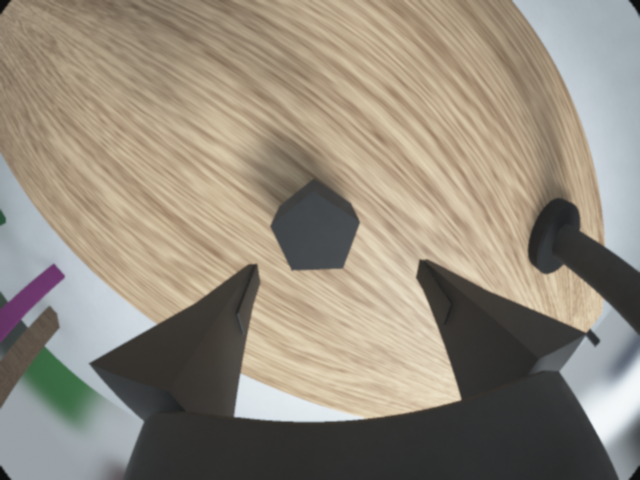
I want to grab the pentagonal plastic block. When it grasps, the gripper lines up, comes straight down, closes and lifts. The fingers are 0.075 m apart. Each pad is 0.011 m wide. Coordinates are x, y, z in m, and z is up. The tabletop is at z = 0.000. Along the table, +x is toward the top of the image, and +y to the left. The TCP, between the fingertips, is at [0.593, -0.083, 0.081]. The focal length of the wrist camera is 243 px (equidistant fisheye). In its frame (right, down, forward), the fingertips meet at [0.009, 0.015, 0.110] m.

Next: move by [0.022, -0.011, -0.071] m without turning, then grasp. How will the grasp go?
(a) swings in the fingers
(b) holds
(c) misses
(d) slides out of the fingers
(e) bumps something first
e

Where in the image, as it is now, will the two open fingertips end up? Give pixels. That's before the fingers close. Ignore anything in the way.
[292, 189] and [398, 188]
